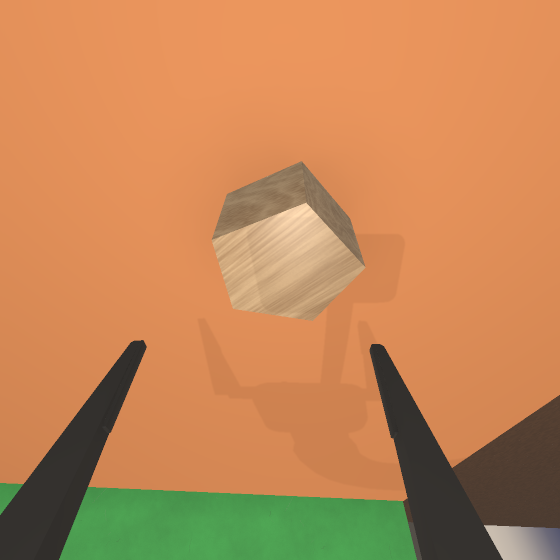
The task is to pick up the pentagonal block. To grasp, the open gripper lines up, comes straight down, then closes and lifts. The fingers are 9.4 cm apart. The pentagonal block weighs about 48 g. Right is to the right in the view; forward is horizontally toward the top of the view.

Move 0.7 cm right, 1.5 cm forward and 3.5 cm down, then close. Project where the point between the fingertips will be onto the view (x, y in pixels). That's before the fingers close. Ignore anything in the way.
(276, 265)

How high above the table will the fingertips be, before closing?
1.4 cm

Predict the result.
It's held firmly, and lifts cleanly.

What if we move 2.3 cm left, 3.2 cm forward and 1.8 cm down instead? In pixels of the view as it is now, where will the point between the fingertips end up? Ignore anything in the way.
(197, 256)

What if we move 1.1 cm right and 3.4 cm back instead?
(282, 386)

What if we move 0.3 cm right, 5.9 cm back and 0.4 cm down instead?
(269, 403)

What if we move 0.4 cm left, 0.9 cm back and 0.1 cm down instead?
(250, 355)

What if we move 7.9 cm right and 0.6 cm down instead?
(442, 334)

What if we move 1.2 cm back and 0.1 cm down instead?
(259, 359)

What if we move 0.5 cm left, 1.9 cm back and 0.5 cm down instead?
(250, 360)
